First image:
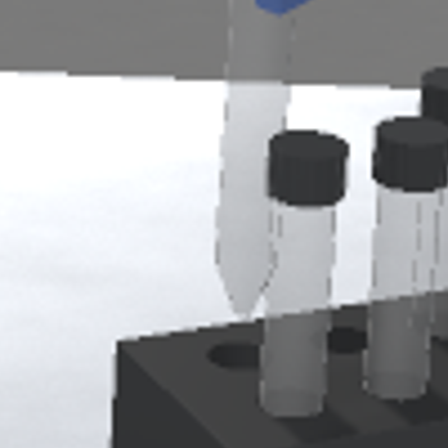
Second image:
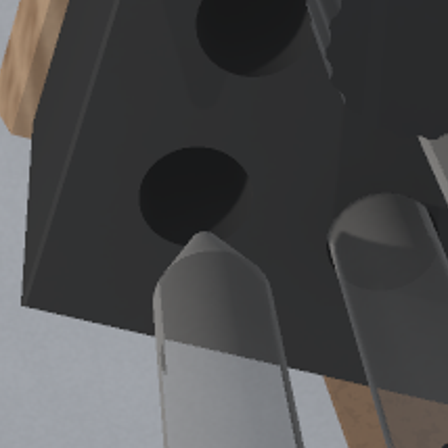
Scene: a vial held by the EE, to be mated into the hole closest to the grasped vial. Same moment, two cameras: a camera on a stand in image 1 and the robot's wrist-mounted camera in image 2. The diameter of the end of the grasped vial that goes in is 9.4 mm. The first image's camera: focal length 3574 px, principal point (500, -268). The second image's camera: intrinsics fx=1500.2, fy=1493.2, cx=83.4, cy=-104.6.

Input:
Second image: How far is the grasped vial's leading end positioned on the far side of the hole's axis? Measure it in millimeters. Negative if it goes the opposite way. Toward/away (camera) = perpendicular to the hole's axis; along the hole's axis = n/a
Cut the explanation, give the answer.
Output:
0.3
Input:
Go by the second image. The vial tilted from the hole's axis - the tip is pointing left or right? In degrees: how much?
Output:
0°
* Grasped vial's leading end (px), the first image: (242, 313)
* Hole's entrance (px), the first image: (240, 356)
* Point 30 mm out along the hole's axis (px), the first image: (251, 170)
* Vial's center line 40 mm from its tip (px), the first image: (259, 63)
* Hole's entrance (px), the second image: (195, 197)
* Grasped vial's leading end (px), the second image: (204, 243)
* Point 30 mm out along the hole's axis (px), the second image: (227, 422)
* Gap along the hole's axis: 7.1 mm
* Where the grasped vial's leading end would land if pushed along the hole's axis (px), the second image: (198, 199)
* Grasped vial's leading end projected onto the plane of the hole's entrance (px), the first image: (239, 357)
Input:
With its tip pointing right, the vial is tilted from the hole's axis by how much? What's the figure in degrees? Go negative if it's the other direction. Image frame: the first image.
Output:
0
